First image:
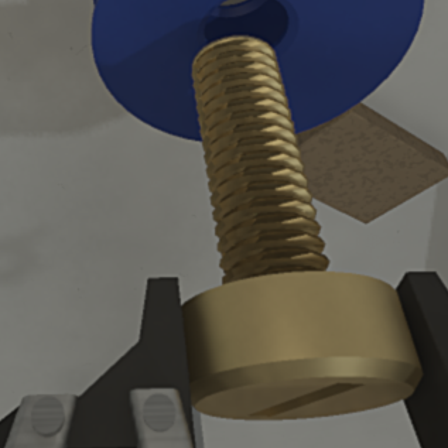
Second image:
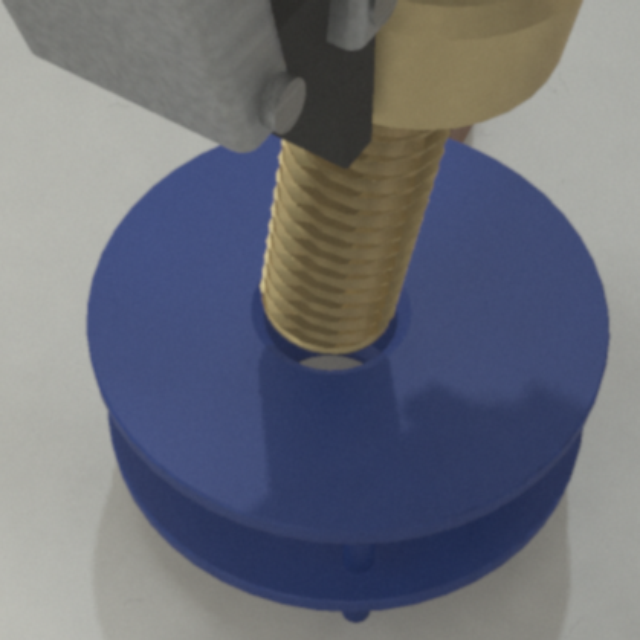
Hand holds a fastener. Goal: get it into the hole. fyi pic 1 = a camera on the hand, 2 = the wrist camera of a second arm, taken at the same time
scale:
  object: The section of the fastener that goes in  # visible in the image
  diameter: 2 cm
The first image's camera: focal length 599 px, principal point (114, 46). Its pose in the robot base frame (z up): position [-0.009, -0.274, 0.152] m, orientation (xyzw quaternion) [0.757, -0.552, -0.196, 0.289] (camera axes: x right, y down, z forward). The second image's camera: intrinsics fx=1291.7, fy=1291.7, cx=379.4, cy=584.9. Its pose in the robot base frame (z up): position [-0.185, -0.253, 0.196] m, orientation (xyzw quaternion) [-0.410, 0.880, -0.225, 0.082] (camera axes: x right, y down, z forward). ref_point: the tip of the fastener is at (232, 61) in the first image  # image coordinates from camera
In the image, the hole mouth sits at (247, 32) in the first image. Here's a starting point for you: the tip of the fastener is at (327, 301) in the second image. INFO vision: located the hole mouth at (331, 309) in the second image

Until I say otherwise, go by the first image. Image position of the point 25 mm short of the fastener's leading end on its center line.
(251, 153)
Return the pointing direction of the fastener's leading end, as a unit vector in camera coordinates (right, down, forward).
[-0.03, -0.76, 0.65]
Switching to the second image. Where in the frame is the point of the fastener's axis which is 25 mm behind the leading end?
(352, 187)
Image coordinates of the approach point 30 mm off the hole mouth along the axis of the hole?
(332, 162)
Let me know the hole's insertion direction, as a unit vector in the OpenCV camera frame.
[-0.04, 0.46, 0.89]
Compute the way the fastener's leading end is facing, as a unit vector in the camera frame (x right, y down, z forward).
[-0.17, 0.39, 0.90]
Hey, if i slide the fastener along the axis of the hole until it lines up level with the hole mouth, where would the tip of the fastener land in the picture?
(326, 336)
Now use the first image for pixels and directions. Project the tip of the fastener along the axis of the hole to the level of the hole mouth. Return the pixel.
(227, 39)
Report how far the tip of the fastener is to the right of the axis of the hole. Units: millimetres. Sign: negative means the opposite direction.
-5.2
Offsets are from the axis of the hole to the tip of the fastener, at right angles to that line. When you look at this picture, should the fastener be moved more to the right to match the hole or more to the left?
right
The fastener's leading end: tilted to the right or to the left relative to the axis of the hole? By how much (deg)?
right, 3 degrees
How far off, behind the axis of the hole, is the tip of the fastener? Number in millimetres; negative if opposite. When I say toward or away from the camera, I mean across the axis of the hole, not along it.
0.5
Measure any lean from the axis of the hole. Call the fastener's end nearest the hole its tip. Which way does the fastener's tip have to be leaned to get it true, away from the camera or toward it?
Away
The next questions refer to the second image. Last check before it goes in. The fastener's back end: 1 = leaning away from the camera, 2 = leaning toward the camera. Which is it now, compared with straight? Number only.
2
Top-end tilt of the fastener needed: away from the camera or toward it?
The top end needs tilting 4° away from the camera.
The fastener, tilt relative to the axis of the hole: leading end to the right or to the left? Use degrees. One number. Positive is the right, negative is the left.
-7
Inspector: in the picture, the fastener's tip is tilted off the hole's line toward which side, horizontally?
Left
